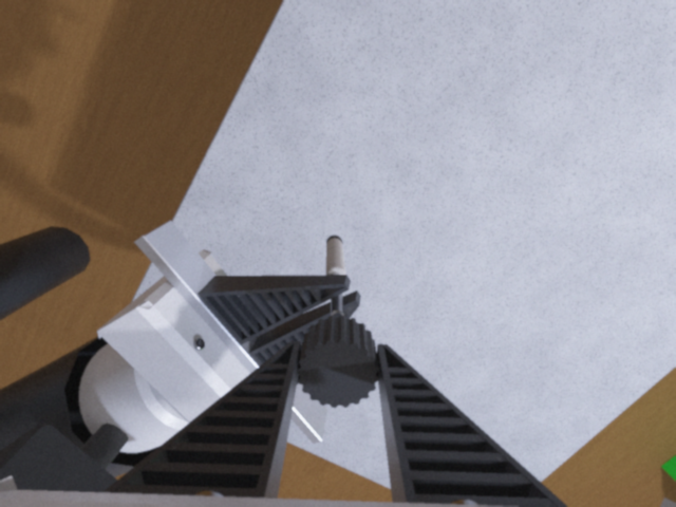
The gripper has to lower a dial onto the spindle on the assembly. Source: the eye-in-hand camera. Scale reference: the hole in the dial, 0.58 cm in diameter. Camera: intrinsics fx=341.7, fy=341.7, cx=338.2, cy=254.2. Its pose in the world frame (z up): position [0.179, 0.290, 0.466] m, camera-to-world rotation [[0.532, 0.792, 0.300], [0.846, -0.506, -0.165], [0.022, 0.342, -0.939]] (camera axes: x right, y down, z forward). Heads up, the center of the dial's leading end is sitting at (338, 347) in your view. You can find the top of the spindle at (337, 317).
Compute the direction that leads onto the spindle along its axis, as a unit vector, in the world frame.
[0.00, 0.00, -1.00]

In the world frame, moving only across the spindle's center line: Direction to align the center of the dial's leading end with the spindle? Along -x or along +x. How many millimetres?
-x, 1.4 mm

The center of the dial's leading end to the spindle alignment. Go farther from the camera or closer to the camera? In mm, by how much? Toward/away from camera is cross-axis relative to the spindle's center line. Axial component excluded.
closer, 1.6 mm

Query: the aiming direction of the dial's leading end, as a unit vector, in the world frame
[0.02, 0.03, -1.00]

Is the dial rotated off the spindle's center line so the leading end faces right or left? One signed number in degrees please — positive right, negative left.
2

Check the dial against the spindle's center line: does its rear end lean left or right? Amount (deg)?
left, 2°

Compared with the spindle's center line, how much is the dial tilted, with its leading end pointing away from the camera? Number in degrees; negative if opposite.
0
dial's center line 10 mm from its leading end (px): (338, 366)
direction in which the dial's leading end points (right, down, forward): [0.01, -0.34, 0.94]
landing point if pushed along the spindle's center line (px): (337, 321)
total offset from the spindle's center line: 1.6 mm
